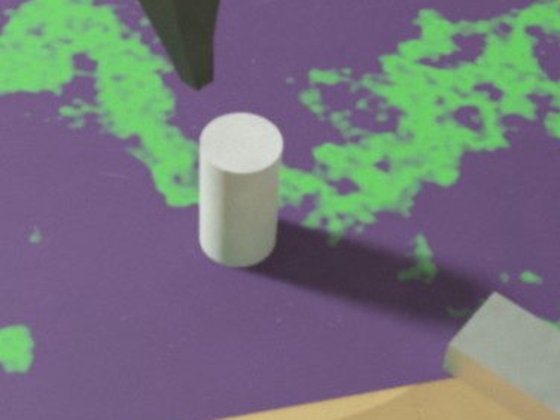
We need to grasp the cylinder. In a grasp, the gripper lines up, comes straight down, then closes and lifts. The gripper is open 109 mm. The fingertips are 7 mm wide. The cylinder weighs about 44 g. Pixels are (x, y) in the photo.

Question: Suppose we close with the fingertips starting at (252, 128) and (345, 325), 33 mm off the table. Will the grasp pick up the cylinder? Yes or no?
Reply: No
